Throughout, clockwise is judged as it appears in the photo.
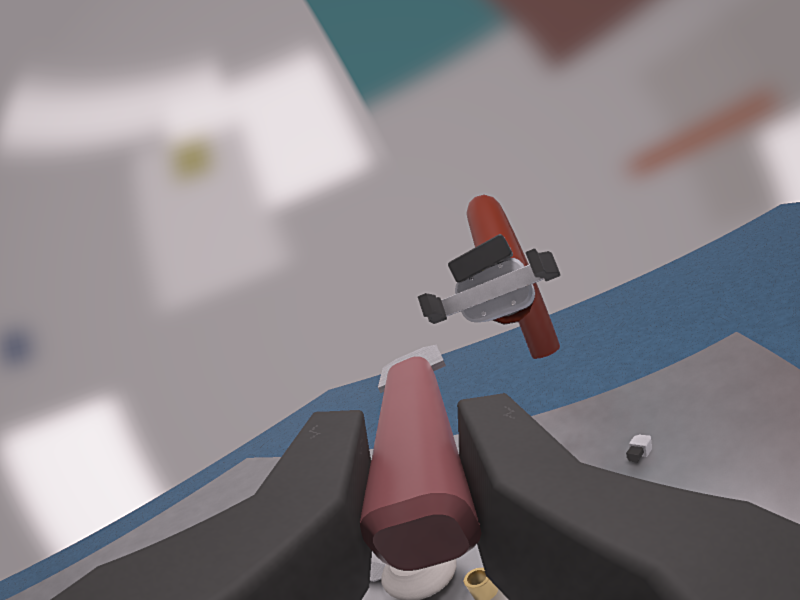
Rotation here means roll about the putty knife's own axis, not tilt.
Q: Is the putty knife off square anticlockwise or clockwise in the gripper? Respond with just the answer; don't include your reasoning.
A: anticlockwise
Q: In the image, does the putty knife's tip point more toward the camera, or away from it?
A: away
